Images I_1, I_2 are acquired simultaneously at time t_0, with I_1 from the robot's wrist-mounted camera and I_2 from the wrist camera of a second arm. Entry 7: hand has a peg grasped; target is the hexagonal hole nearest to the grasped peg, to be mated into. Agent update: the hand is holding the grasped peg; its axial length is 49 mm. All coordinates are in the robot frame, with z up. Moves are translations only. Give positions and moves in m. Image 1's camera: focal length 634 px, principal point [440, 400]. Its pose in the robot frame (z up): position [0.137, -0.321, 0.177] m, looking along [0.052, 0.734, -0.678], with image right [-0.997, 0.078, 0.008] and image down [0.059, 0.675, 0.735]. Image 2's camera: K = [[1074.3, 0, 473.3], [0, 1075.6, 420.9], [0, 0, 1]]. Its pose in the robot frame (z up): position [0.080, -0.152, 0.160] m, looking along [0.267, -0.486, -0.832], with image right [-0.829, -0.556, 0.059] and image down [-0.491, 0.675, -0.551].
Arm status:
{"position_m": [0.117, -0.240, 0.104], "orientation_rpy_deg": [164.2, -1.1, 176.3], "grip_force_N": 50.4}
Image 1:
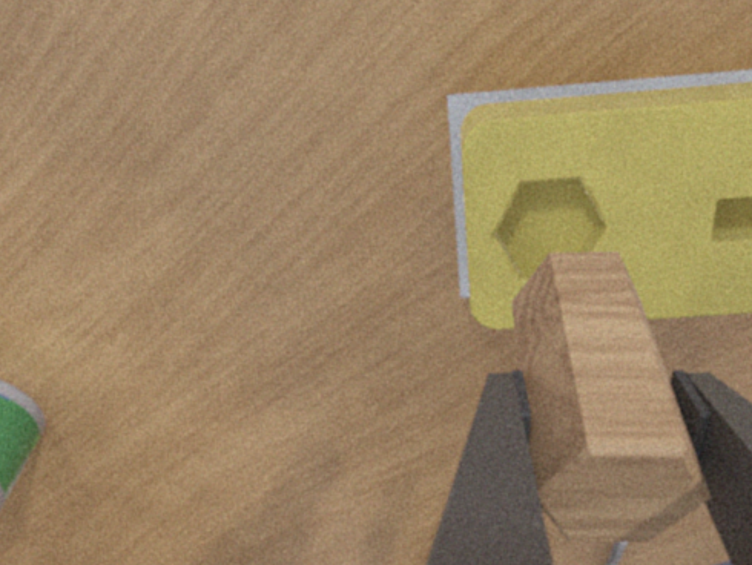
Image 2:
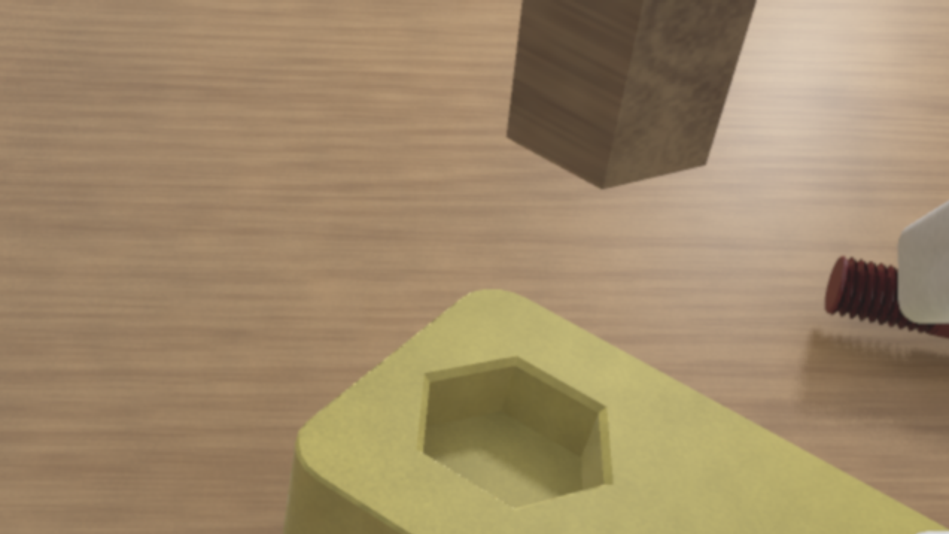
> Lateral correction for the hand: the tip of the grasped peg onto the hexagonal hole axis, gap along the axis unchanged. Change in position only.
[-0.001, 0.001, 0.000]

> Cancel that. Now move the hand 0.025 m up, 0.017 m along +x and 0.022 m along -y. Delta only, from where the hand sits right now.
[0.017, -0.022, 0.025]
